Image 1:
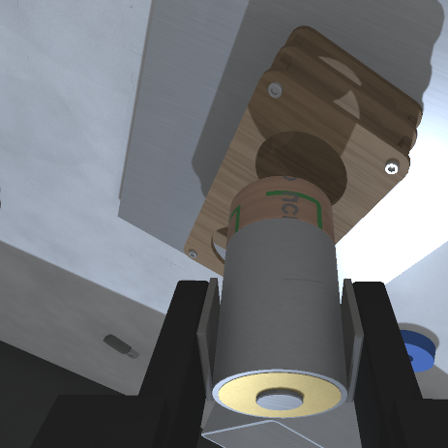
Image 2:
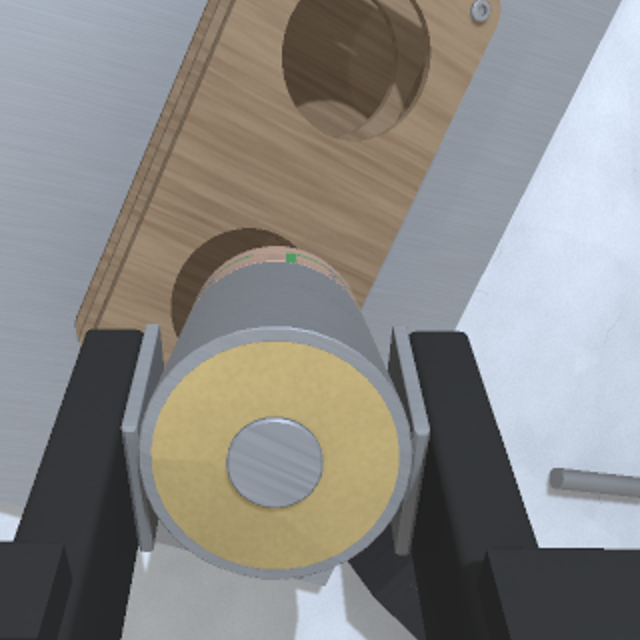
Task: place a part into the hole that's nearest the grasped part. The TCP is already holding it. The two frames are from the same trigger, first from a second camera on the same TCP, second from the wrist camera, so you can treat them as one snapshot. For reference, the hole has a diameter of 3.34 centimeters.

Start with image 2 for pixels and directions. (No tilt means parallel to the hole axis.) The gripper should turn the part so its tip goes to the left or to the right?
So the tip goes to the left.
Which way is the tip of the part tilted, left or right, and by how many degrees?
Right, 18 degrees
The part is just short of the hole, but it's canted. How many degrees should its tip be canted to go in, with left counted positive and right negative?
+18°
